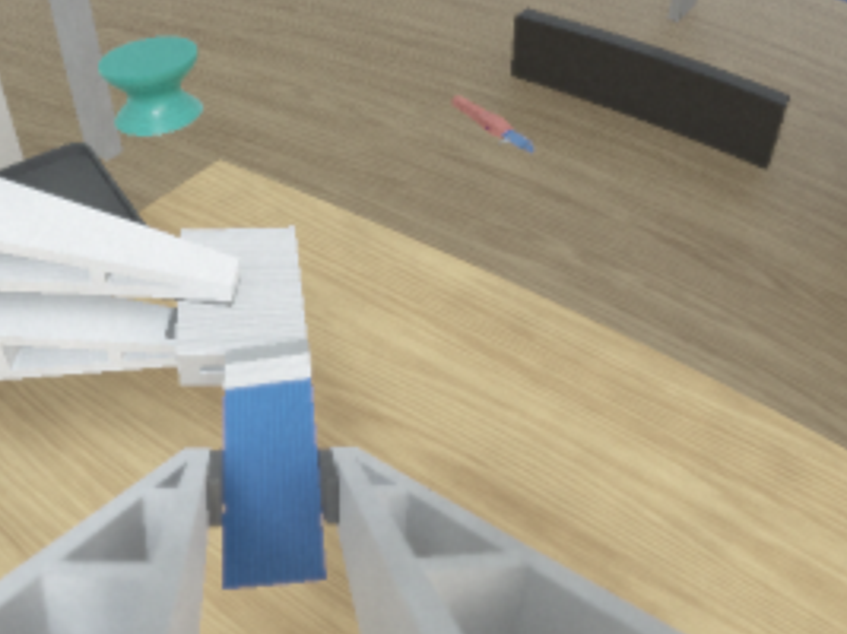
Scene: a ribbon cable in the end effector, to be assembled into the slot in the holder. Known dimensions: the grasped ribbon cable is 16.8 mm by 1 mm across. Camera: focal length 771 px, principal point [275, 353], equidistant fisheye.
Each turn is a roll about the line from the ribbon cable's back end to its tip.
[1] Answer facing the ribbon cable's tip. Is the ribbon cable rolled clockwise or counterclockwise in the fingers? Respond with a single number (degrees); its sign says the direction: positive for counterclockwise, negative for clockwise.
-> -11
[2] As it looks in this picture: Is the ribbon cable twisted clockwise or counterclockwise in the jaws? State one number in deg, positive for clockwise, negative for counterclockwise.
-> -11
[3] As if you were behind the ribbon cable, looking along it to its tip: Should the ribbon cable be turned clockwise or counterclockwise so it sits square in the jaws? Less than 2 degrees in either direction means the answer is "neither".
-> Clockwise
